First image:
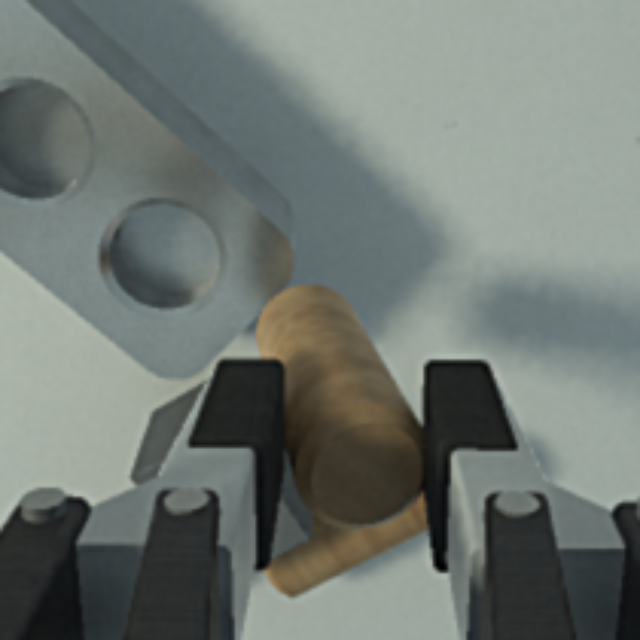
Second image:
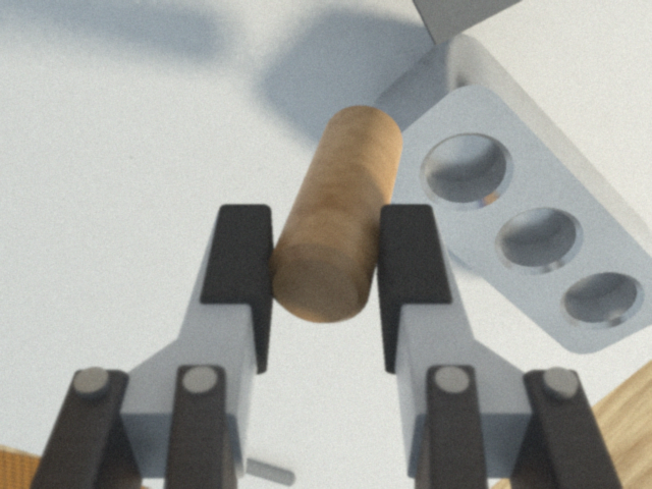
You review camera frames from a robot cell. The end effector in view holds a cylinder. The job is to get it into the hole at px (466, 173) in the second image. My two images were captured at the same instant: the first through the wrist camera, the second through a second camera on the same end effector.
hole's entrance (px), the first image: [163, 260]
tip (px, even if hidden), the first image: [305, 329]
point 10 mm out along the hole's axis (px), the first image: [155, 275]
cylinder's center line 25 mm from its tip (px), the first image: [327, 380]
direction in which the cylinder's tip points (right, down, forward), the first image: [-0.21, -0.29, 0.93]
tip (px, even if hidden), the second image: [364, 137]
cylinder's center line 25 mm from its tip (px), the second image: [346, 193]
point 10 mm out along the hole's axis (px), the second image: [470, 195]
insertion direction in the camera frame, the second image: [0.06, -0.63, 0.77]
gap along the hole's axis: 5.0 mm
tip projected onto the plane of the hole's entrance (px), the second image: [364, 128]
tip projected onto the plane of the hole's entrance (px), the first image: [305, 320]
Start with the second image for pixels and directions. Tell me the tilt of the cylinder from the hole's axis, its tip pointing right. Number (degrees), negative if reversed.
7.9
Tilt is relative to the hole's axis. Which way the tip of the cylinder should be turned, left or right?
It should be turned to the left.
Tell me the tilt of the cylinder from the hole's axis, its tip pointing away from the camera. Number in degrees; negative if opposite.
1.5
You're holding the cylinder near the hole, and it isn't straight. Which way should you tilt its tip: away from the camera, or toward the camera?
toward
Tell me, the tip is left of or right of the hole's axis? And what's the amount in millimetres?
25.2 mm left
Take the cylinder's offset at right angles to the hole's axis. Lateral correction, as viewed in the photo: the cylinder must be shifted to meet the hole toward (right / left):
Right
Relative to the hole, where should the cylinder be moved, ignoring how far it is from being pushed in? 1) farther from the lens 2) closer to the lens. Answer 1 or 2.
1
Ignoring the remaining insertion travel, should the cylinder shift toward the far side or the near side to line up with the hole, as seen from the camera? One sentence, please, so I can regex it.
It should shift toward the far side.
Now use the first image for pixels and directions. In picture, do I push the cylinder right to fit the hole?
No
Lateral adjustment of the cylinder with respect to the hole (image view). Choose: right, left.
Left
